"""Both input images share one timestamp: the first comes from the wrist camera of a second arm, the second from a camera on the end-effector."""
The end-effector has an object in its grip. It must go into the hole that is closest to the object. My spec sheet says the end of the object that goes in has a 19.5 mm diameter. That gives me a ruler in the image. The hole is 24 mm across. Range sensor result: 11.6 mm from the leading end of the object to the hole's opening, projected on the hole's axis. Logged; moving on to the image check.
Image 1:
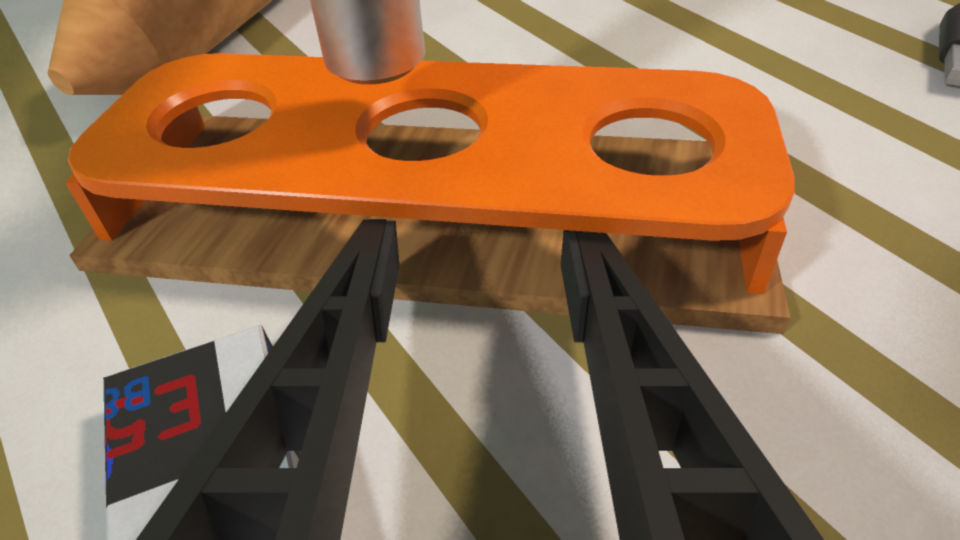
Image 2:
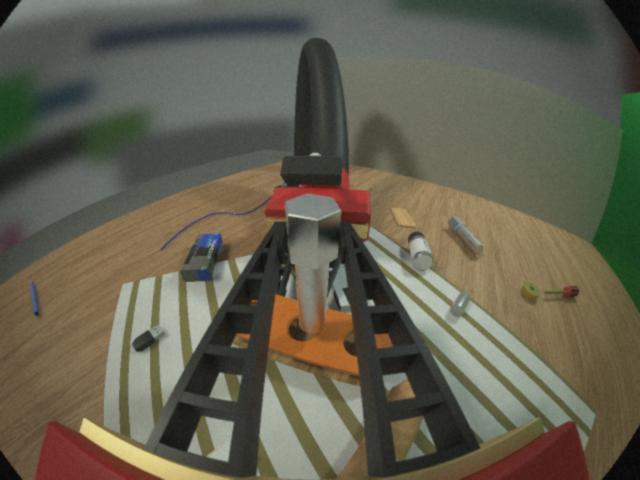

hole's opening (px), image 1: [421, 122]
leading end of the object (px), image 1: [376, 64]
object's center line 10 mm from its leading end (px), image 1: [367, 14]
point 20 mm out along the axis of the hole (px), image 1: [410, 27]
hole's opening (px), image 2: [303, 327]
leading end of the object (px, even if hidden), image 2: [312, 323]
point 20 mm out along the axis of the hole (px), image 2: [302, 312]
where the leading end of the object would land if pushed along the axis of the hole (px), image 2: [312, 332]
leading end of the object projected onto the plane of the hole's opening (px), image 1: [385, 116]

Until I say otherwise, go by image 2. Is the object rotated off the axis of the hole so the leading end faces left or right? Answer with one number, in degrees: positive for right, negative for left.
0

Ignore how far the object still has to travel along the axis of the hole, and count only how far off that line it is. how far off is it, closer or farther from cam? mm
closer, 4.3 mm

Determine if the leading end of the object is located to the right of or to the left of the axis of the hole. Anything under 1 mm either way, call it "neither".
right

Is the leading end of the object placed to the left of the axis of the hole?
no

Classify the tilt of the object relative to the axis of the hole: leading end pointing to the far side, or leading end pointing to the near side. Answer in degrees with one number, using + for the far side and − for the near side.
0

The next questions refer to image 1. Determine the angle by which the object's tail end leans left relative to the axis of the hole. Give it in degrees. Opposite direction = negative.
0

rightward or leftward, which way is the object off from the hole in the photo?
leftward

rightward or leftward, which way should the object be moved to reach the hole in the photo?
rightward
